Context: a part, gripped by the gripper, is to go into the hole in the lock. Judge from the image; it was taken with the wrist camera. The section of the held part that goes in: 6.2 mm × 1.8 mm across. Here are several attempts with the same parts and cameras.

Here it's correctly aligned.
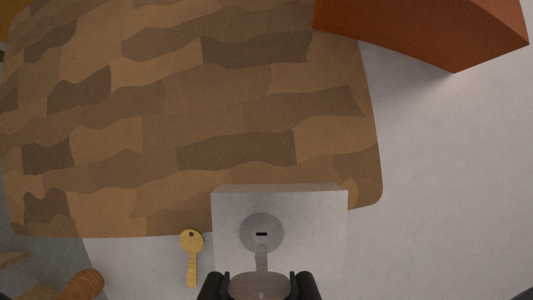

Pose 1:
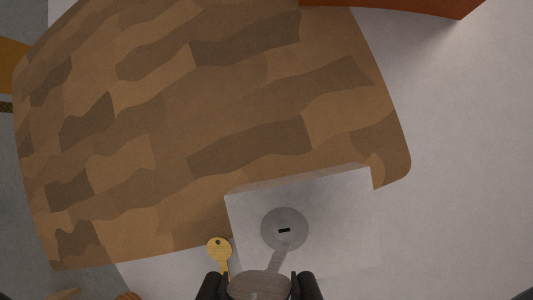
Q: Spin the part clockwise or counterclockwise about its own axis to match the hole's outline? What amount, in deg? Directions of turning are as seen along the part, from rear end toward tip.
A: Counterclockwise, 13°

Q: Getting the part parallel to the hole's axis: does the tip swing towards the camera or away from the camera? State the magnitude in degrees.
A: Away, 2°

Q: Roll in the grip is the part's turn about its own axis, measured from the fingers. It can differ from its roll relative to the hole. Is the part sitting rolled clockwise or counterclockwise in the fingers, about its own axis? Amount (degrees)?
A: Clockwise, 2°

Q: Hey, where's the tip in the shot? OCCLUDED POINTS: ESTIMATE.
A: [285, 242]

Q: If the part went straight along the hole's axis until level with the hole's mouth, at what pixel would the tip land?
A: [286, 237]

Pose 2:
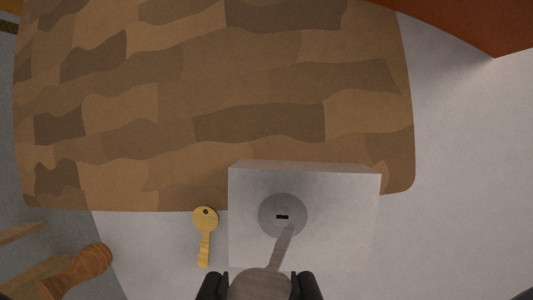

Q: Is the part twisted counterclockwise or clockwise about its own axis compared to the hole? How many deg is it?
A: Counterclockwise, 3°

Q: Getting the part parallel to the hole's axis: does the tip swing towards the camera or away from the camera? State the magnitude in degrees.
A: Away, 15°

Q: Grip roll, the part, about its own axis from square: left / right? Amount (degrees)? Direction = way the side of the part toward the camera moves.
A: Left, 4°

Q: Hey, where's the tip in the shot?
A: [290, 224]

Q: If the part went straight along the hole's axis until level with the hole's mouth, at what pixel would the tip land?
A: [290, 217]

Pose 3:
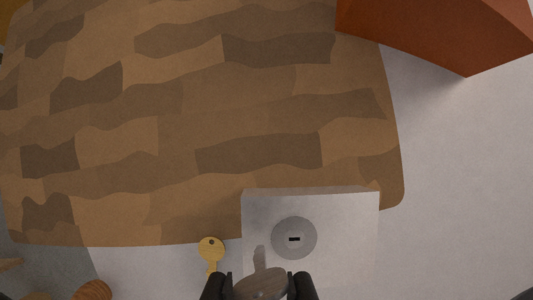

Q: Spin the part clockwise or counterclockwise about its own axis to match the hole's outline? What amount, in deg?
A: Clockwise, 23°

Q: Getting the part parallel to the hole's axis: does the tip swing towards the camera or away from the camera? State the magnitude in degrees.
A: 0°

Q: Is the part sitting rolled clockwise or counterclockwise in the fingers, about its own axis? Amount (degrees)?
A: Counterclockwise, 23°

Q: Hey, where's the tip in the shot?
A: [258, 246]

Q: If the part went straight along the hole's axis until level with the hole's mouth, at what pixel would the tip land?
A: [258, 241]

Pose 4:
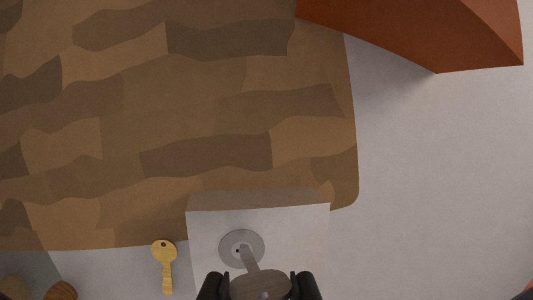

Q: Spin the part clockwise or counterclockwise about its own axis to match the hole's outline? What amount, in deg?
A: Clockwise, 7°

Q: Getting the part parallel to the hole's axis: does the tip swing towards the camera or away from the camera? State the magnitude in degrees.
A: Towards, 7°

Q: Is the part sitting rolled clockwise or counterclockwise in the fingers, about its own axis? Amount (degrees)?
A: Counterclockwise, 8°

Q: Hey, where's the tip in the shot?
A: [241, 245]

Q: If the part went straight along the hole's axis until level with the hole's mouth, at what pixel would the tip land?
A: [240, 238]
